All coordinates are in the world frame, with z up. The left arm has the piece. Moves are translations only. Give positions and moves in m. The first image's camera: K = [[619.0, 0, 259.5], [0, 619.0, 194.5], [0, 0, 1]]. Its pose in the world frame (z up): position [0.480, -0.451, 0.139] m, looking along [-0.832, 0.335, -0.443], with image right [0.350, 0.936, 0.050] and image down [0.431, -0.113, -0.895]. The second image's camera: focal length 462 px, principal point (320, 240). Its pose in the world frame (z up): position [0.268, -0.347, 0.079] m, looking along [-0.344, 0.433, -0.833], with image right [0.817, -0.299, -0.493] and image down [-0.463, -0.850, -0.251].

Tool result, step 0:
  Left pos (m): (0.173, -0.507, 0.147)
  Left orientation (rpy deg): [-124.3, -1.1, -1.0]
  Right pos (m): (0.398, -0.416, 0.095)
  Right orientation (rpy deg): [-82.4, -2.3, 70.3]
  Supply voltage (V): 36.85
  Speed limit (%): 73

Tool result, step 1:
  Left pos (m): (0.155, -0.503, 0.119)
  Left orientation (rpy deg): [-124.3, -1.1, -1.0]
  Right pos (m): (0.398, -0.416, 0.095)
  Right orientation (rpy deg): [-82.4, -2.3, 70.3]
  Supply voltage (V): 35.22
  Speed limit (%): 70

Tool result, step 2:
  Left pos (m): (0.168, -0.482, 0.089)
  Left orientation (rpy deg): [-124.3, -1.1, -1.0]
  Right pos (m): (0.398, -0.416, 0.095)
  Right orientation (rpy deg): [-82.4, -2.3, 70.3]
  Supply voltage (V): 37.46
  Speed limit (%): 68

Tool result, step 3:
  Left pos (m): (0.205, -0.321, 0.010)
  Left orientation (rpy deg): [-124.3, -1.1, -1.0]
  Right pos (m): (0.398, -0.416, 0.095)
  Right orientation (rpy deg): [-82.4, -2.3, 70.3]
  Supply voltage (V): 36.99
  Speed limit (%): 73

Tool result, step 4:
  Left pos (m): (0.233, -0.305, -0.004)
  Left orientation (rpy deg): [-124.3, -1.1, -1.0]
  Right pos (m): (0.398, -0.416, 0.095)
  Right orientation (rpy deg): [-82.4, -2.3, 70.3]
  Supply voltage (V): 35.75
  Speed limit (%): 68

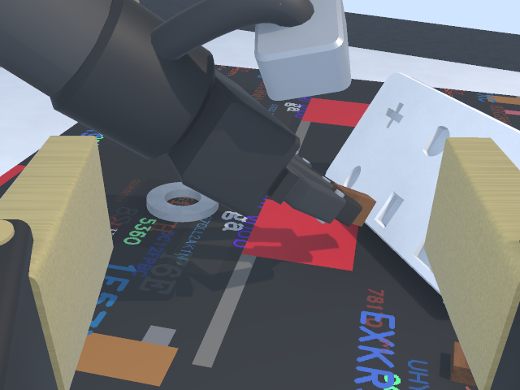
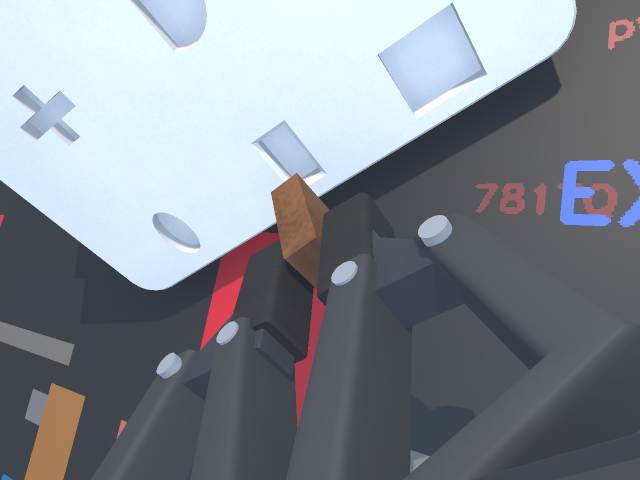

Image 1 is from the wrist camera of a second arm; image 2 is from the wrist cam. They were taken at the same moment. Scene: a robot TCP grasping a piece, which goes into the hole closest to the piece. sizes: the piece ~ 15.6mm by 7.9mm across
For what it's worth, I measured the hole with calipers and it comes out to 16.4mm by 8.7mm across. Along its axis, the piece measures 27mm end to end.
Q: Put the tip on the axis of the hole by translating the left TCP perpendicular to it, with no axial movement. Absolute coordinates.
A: (0.233, -0.302, 0.001)
